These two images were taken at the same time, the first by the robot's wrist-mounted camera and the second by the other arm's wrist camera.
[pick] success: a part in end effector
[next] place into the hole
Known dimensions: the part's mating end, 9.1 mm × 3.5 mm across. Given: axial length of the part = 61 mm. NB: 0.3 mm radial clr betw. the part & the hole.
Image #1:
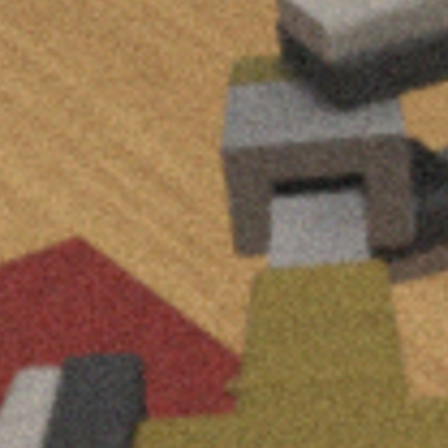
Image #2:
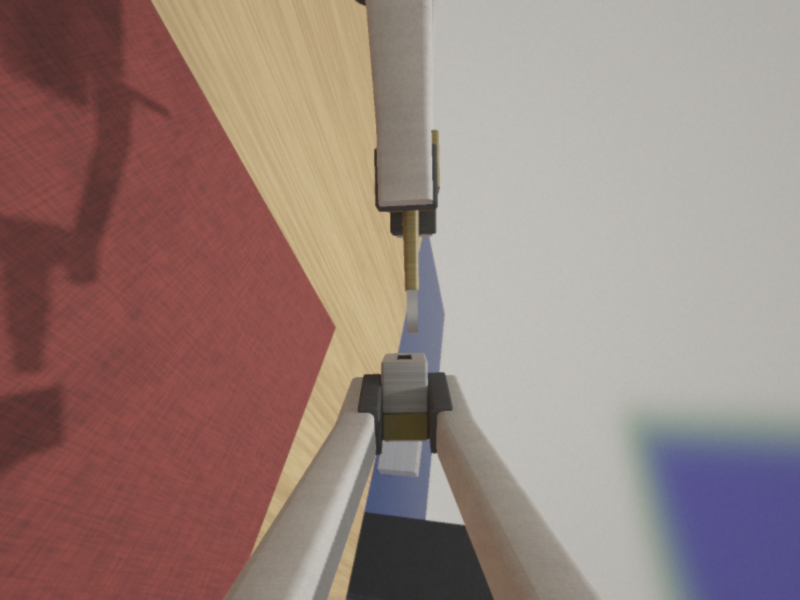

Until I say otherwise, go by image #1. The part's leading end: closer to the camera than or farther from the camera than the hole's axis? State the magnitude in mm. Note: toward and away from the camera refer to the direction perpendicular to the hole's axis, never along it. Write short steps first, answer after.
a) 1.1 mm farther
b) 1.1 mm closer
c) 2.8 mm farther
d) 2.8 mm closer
Image #1: tip at [318, 209], hole at [318, 196]
Image #2: tip at [412, 332], hole at [404, 357]
Let g be the gap along the axis, d the offset away from image #1's camera, and s the offset to the right in image #1
s ≈ 0.0 mm
In image #1 it looks 1.3 mm out along the axis: 0.48 g + 0.88 d = 1.3
In image #2 it looks 7.8 mm out along the axis: 0.99 g + 0.01 d - 0.15 s = 7.8
Solving: g = 7.9 mm, d = -2.8 mm
Final answer: d
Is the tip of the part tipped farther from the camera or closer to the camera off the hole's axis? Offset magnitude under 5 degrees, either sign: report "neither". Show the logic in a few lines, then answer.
If it were straight, the part would be seen about 29° from end-on
It's seen about 29° from end-on
Its rear end leans 29 - 29 = 0°
Final answer: neither
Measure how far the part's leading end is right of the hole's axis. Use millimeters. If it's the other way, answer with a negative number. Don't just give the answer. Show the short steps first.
Tip at [318, 209], hole at [318, 196]
Gap along the axis ≈ 8.0 mm
Pushed straight in, it lands at [317, 172]
Its miss has a component of 0.3 px left
Scale that way ≈ 9.4 px/mm
Offset = 0.3 / 9.4 = 0.0 mm
Final answer: 0.0
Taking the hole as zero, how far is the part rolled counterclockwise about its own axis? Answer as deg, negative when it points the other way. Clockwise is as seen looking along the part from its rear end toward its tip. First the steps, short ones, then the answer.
Across its tip, its midline runs from [276, 213] to [361, 205]
Matched to the hole, that would run from [276, 213] to [361, 205]
So it's rolled about 0°
Final answer: 0
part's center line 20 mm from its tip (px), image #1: [321, 321]
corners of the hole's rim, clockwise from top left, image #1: [271, 183], [362, 174], [365, 208], [275, 217]
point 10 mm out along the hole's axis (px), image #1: [319, 244]
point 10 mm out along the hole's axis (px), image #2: [403, 326]
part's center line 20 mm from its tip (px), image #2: [411, 272]
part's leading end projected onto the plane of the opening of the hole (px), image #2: [412, 357]
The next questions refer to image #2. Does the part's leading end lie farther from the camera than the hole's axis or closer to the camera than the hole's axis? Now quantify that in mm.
0.2 mm closer
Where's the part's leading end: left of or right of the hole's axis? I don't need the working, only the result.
right
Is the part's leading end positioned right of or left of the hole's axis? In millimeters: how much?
2.8 mm right
